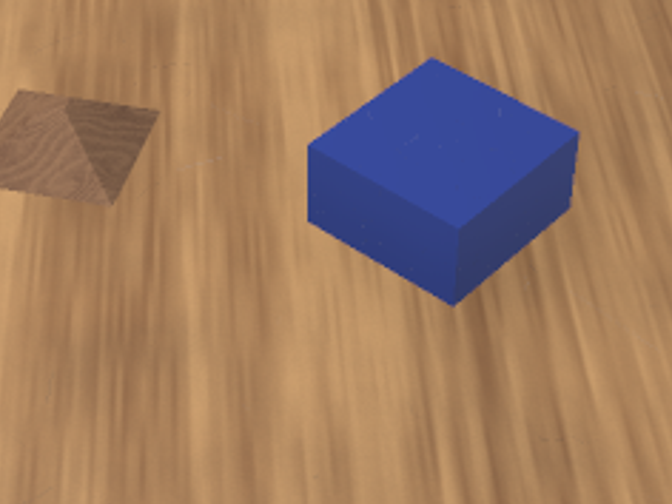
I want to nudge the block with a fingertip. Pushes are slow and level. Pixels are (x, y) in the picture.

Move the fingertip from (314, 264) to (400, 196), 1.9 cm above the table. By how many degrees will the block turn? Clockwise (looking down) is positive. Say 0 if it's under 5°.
0
